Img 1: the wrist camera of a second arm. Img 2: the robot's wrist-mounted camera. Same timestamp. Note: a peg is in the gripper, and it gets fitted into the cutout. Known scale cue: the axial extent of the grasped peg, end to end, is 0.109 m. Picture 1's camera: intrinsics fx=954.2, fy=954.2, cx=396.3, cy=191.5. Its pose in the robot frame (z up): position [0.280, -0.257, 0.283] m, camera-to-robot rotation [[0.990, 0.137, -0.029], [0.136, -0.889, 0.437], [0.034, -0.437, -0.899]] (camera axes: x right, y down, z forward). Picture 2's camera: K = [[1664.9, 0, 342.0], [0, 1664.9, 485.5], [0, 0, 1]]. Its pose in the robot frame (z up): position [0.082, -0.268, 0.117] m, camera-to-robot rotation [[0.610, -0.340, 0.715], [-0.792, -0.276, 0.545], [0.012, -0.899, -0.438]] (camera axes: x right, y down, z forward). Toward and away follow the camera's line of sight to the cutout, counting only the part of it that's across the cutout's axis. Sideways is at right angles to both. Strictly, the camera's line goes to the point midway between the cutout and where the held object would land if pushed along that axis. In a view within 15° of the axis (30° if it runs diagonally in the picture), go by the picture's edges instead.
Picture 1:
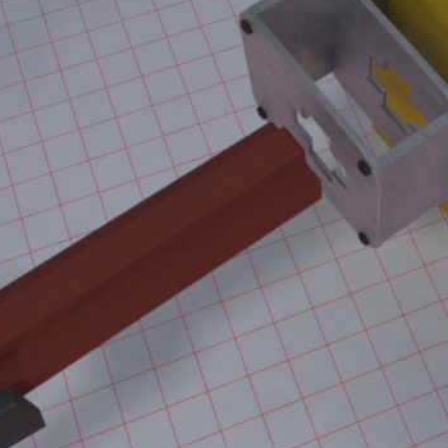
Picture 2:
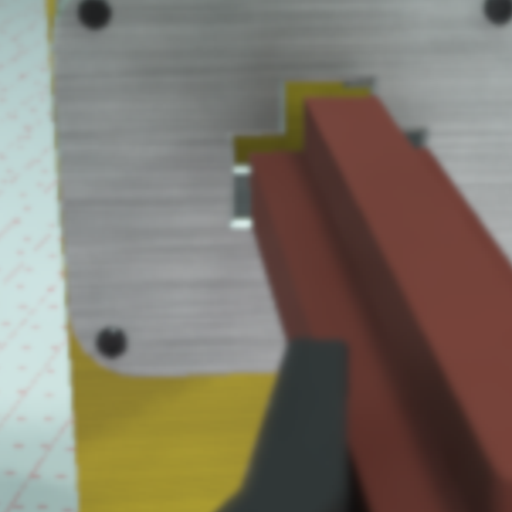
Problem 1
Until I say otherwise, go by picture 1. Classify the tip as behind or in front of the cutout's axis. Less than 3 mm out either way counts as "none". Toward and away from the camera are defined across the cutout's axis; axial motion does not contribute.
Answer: none

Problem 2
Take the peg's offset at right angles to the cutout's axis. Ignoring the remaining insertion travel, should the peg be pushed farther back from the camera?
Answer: Yes.
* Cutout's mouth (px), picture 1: [317, 146]
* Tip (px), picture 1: [298, 158]
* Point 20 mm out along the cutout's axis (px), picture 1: [254, 186]
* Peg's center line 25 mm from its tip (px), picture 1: [218, 210]
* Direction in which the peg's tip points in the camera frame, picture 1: [0.79, -0.54, 0.29]
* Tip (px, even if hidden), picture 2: [338, 184]
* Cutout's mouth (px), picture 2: [328, 177]
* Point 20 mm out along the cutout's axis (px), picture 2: [349, 222]
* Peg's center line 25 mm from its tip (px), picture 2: [368, 244]
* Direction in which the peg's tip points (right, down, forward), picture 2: [-0.14, -0.43, 0.89]
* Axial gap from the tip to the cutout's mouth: 6.6 mm
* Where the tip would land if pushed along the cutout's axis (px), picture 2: [332, 171]
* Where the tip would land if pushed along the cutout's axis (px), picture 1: [318, 145]

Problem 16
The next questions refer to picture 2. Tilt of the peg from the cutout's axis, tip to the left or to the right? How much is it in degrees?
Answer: 0 degrees

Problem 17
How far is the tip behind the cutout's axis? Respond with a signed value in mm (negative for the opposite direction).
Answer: -0.5

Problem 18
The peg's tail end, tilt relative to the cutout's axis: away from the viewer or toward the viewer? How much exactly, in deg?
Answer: 0 degrees
